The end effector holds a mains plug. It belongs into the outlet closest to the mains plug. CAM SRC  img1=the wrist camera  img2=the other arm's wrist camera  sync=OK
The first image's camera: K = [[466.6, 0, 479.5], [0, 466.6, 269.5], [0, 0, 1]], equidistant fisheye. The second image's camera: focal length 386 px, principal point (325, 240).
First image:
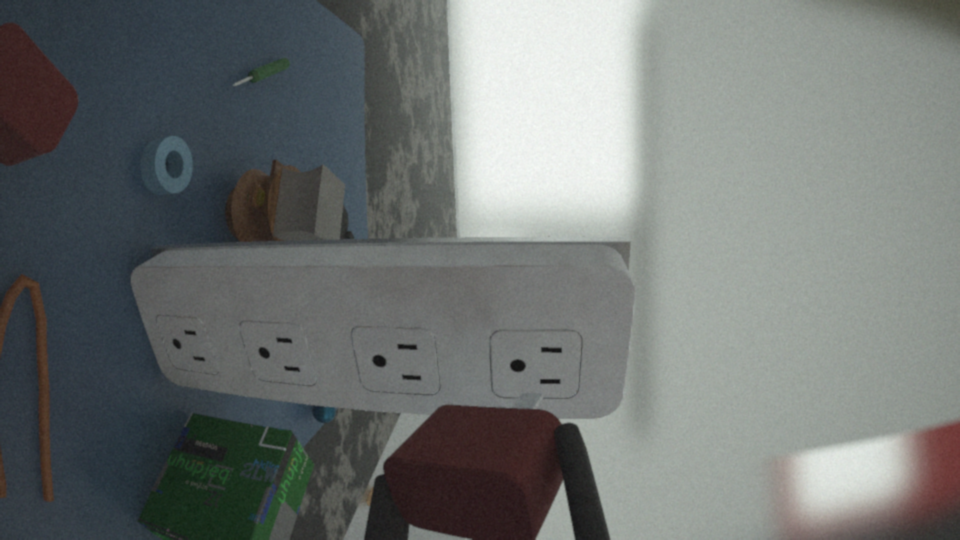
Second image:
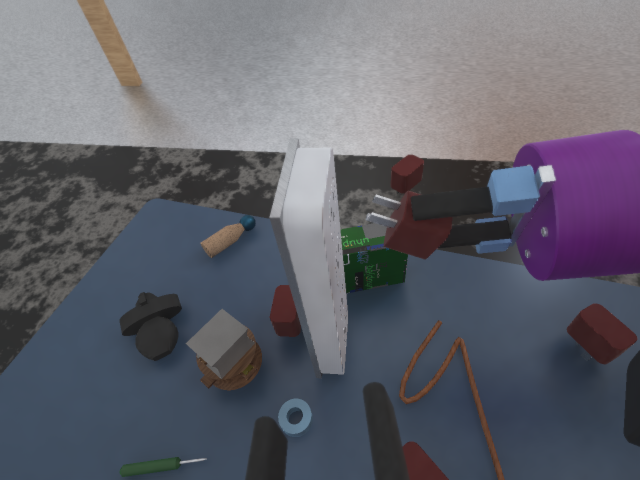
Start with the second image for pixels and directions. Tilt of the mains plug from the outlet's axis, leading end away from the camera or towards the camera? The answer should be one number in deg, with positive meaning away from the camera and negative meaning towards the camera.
-8

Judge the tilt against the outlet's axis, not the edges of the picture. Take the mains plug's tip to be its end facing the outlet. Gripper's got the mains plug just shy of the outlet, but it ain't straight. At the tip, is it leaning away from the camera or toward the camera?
Toward

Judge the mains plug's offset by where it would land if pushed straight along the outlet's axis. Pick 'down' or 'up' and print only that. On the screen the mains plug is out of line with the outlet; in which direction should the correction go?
up

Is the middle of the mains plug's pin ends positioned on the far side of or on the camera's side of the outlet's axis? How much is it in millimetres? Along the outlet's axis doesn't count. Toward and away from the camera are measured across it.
far side, 5 mm

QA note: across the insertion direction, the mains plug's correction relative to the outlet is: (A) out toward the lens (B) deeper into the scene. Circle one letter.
A

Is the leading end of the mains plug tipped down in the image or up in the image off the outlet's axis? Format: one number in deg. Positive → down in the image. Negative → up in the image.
-17

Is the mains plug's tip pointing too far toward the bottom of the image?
No

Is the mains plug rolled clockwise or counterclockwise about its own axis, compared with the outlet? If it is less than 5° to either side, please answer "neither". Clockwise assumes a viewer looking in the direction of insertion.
counterclockwise

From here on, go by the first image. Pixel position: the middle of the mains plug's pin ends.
(519, 412)

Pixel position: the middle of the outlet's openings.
(535, 366)

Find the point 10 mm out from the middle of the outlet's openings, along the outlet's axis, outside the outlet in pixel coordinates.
(535, 383)

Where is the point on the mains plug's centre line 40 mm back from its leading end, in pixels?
(460, 497)

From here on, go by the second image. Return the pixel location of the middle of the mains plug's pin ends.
(369, 211)

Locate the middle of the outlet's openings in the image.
(333, 209)

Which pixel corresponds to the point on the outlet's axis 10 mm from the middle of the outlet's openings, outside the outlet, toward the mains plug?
(350, 209)

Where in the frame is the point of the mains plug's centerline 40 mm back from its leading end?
(433, 231)

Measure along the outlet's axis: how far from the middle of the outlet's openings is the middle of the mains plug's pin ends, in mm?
21 mm

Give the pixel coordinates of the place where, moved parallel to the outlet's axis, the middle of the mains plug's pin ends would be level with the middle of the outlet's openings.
(333, 211)

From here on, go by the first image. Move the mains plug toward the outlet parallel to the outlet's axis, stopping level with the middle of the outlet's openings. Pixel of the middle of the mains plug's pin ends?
(522, 373)
